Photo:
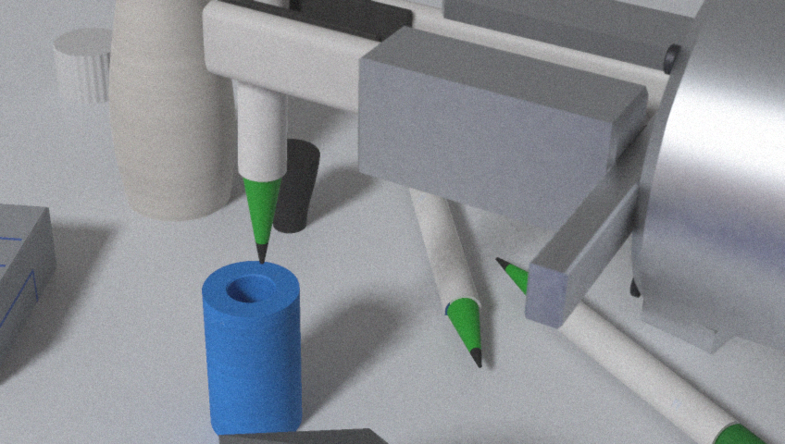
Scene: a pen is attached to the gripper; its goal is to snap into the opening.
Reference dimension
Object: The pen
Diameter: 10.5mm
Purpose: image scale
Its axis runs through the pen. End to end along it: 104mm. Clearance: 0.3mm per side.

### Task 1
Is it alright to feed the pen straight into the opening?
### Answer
Not yet. Shift the pen 2.8 mm to the left and 8.4 mm away from the viewer. Then push it straight in.
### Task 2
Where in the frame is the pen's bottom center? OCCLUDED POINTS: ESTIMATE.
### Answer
[261, 263]
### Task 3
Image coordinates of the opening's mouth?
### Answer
[250, 288]
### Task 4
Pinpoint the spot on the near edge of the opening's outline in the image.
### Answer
[251, 301]
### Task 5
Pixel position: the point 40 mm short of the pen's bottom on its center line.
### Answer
[262, 107]
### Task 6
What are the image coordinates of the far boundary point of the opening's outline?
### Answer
[250, 274]
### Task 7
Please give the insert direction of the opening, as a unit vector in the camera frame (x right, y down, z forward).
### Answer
[-0.02, 0.84, 0.54]
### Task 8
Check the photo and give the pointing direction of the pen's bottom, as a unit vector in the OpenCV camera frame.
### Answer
[-0.06, 0.84, 0.54]
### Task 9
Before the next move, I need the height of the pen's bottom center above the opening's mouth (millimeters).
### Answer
12.8 mm
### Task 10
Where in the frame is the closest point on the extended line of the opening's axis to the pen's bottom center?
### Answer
[249, 243]
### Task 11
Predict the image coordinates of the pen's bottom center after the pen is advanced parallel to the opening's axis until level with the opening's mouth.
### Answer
[263, 308]
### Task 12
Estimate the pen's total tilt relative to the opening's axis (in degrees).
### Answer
2°
